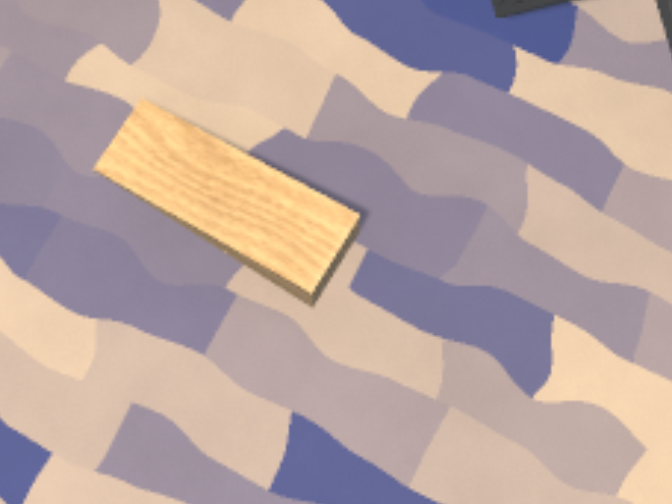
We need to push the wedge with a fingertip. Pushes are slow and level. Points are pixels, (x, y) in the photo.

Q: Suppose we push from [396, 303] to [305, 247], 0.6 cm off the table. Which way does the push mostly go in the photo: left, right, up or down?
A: left

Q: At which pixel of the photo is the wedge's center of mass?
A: [255, 214]

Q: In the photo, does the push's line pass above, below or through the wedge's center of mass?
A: Through it

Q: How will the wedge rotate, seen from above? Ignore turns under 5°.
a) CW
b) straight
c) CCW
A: b
